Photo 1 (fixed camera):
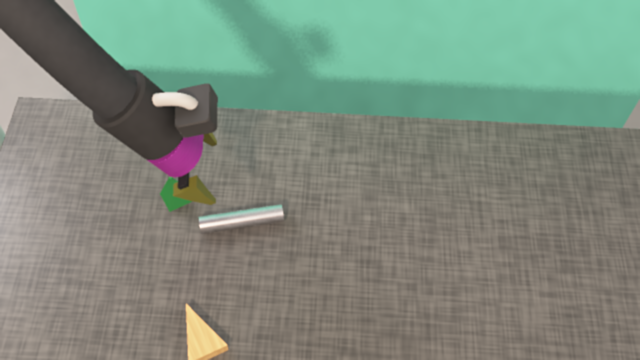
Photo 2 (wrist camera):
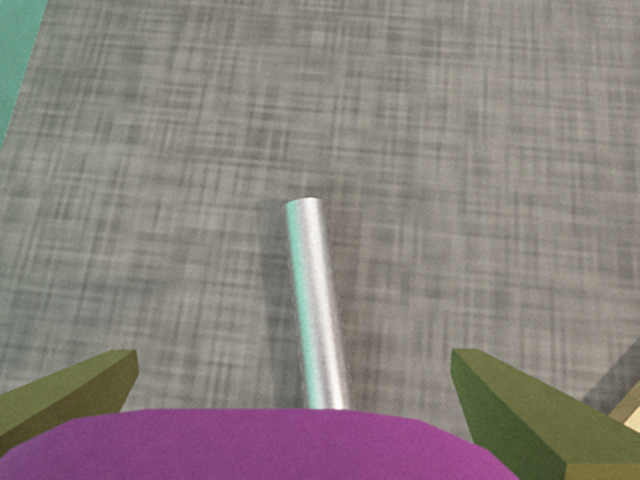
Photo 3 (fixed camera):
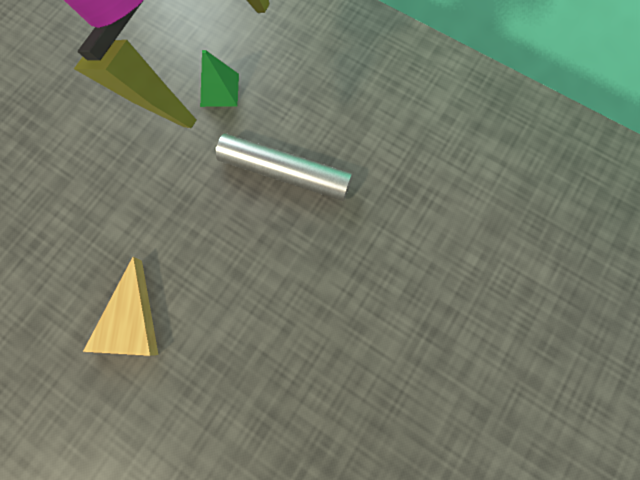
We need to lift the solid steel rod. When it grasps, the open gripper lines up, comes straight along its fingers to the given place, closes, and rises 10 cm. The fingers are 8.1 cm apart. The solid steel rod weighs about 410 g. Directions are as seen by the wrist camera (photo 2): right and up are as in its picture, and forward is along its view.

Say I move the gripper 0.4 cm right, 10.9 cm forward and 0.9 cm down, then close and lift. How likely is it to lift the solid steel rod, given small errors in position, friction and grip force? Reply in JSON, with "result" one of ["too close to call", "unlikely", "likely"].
{"result": "too close to call"}
